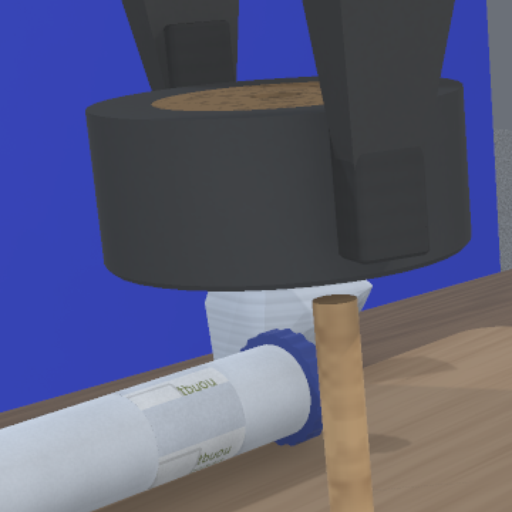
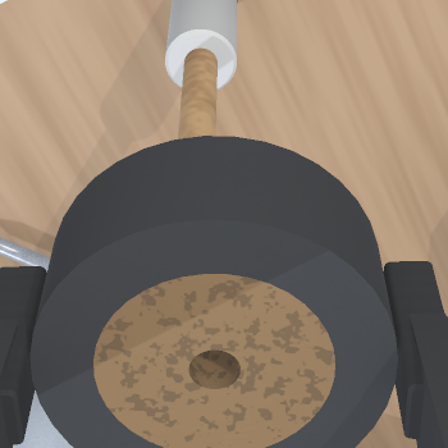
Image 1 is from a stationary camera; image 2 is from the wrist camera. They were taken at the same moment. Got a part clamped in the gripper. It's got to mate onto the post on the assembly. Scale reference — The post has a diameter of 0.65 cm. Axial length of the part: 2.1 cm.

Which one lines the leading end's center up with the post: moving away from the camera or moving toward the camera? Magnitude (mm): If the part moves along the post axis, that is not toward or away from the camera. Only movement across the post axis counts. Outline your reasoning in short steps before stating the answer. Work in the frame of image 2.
Image 2: leading end at x=216, y=272, post at x=193, y=200
Image 1: leading end at x=290, y=251, post at x=334, y=299
Let g be the gap along the axis, d the offset away from image 2's camera, and s the offset to the right in image 2
s ≈ 4.0 mm
In image 2 it looks 10.9 mm out along the axis: 0.56 g + 0.83 d - 0.02 s = 10.9
In image 1 it looks 6.9 mm out along the axis: 0.98 g - 0.08 d - 0.2 s = 6.9
Solving: g = 8.5 mm, d = 7.5 mm
Final answer: 7.5 mm toward
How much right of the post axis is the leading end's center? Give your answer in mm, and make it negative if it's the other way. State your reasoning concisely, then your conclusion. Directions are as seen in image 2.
Leading end at x=216, y=272, post at x=193, y=200
Gap along the axis ≈ 8.5 mm
Pushed straight on, it lands at x=217, y=239
Its miss has a component of 25.6 px right
Scale that way ≈ 6.34 px/mm
Offset = 25.6 / 6.34 = 4.0 mm
Final answer: 4.0
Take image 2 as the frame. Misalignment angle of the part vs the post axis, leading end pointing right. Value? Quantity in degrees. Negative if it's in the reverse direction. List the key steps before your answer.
Leading end at x=216, y=272
20 mm back along its center line: x=214, y=363
If it were straight, that would be at x=214, y=363
The difference has a component of 0.4 px right
At about 7.31 px/mm, that's 0.4 / 7.31 = 0.1 mm
Its tail end leans asin(0.1 / 20) = 0° that way
Final answer: 0
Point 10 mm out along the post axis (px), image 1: x=328, y=229
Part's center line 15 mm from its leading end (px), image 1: x=280, y=141
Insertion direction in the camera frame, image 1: [0.05, 0.95, 0.29]
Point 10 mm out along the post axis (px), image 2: x=191, y=238
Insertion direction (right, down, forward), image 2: [-0.01, -0.50, 0.87]
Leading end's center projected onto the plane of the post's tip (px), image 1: x=295, y=312
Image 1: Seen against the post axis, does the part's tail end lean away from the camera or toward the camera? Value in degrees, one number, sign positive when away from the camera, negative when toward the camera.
0
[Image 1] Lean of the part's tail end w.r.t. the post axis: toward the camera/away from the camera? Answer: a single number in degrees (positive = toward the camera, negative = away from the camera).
0
